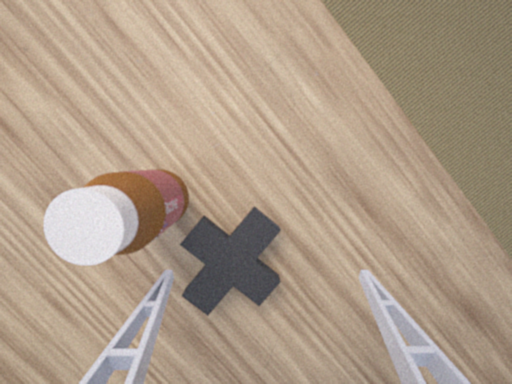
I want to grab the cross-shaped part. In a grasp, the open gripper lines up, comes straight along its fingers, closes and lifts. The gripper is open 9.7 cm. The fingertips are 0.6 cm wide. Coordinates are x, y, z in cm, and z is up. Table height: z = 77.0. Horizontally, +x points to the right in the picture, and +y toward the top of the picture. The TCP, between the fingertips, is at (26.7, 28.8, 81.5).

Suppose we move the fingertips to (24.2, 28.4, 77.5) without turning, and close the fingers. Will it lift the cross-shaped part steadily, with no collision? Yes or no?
Yes
